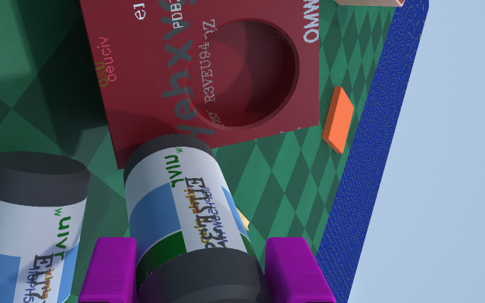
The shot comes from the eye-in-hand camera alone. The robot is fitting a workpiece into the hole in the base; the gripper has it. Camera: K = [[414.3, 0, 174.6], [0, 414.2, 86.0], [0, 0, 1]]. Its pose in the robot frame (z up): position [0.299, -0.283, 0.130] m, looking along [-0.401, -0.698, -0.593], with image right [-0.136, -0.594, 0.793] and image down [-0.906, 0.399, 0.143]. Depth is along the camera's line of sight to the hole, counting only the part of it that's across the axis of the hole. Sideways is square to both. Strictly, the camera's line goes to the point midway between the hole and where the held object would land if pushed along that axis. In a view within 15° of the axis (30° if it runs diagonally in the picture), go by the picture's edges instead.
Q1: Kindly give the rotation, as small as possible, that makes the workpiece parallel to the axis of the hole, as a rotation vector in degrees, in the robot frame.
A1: [1, 6, -6]

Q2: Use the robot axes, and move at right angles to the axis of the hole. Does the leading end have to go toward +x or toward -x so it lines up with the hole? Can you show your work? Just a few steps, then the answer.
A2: Move to the right ≈ 39.0 mm, along [0.33, -0.70, 0.64]
Move away from the viewer ≈ -16.0 mm, along [-0.94, -0.24, 0.22]
x: 39.0 × 0.33 + -16.0 × -0.94 = 27.9 mm
Answer: +x

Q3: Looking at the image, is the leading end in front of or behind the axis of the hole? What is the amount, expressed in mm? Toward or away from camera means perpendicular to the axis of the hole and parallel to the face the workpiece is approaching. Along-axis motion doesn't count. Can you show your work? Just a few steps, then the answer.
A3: Leading end at (169, 167), hole at (243, 77)
Gap along the axis ≈ 4.0 mm
Pushed straight in, it lands at (167, 162)
Its miss has a component of 37.8 px away from the viewer
Scale that way ≈ 2.37 px/mm
Offset = 37.8 / 2.37 = 15.9 mm
Answer: 15.9 mm behind

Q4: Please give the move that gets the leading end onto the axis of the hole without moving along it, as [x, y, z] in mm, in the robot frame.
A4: [27.8, -23.3, 21.3]

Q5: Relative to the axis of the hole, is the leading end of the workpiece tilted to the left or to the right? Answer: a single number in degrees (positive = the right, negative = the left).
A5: 4

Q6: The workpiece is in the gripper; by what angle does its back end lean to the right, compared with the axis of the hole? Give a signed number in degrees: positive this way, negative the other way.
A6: -4

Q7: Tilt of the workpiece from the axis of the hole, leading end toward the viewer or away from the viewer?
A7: Toward

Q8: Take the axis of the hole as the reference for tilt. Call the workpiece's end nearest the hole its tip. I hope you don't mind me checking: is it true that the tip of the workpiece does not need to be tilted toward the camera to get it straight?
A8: Yes
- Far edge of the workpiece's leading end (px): (186, 192)
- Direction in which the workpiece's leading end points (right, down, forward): [-0.19, -0.51, 0.84]
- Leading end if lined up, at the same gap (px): (246, 81)
